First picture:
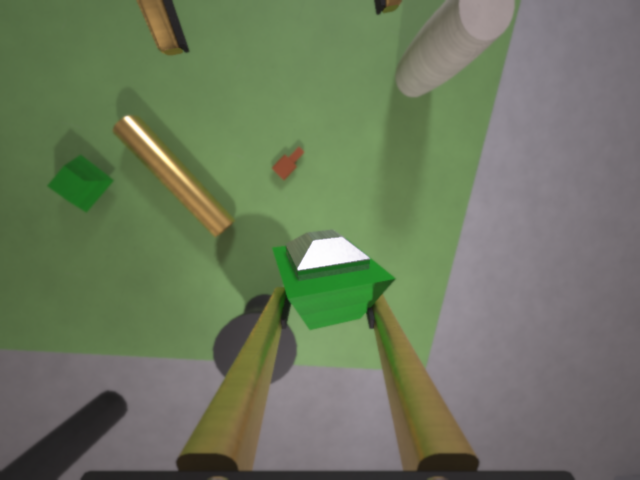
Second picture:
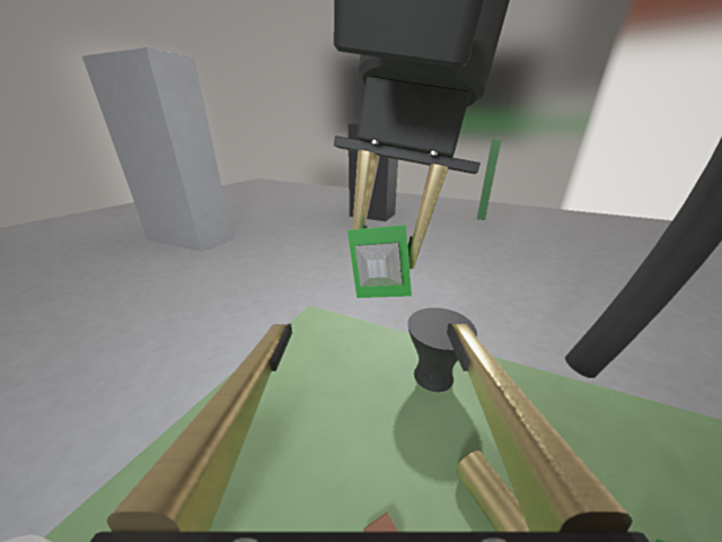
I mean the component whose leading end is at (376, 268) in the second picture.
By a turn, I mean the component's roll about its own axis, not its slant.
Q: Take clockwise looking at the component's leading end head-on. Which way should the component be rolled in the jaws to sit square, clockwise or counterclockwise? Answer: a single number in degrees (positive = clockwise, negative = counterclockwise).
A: 18
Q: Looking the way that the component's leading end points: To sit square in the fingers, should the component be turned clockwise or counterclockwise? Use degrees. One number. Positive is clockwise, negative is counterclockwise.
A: -18
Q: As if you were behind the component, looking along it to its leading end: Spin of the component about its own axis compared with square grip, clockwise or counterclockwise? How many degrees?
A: 18° clockwise
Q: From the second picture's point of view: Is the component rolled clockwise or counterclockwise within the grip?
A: counterclockwise
